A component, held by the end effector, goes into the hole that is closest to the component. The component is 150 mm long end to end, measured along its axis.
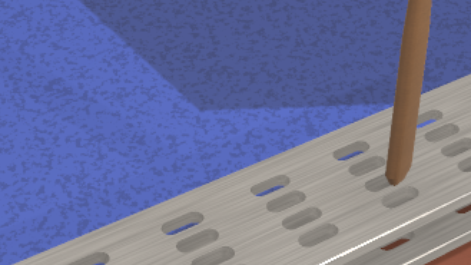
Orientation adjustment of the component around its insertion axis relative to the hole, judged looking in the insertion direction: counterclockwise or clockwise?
clockwise
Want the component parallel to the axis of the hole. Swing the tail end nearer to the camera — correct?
yes
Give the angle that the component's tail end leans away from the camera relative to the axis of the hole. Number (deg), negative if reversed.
+9
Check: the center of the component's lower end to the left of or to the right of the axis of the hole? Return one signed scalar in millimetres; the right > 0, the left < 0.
-1.6
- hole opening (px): [400, 197]
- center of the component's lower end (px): [397, 180]
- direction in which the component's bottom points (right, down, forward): [-0.13, 0.92, 0.36]
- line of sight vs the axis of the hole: 48°
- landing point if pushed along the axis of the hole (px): [395, 194]
